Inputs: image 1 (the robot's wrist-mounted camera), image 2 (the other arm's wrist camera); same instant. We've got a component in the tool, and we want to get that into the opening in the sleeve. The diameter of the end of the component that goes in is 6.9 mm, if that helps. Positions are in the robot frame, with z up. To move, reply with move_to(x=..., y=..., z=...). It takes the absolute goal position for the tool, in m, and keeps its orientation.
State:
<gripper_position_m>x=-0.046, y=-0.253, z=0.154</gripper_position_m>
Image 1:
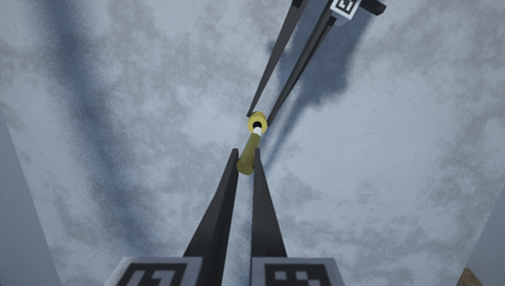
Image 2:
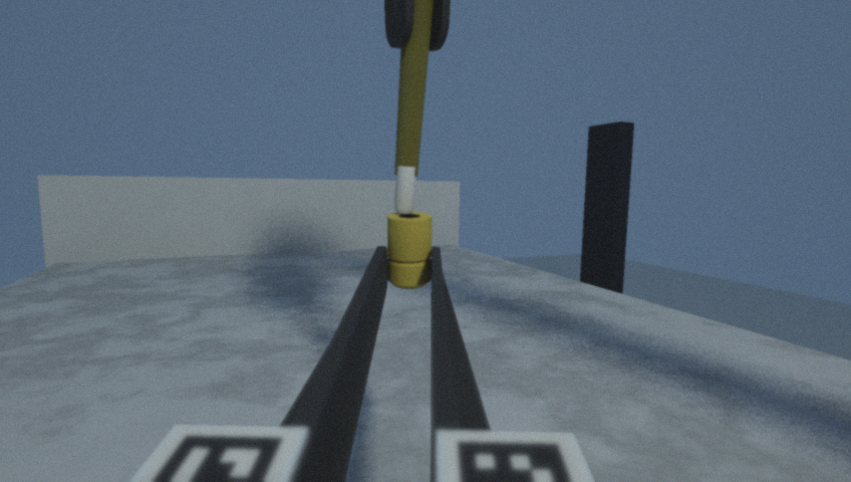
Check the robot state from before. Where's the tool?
x=-0.046, y=-0.253, z=0.154
